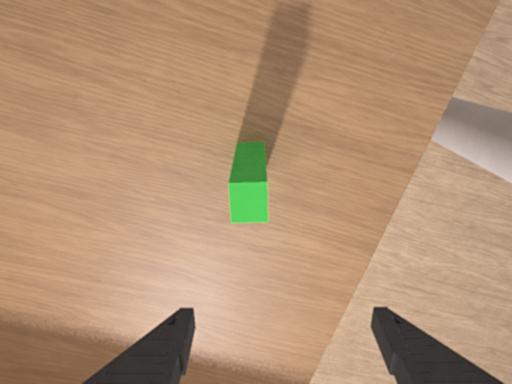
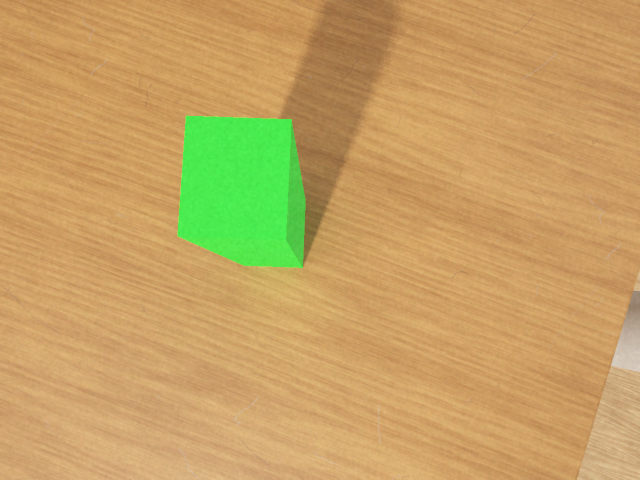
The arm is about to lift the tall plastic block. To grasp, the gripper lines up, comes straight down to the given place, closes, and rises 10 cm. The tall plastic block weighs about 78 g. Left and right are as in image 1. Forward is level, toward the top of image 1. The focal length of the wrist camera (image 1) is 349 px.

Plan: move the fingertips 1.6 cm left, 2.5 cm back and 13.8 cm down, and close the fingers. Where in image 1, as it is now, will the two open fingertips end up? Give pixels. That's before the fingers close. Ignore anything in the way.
(205, 218) and (295, 217)

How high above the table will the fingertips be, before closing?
7.6 cm

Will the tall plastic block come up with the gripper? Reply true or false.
false
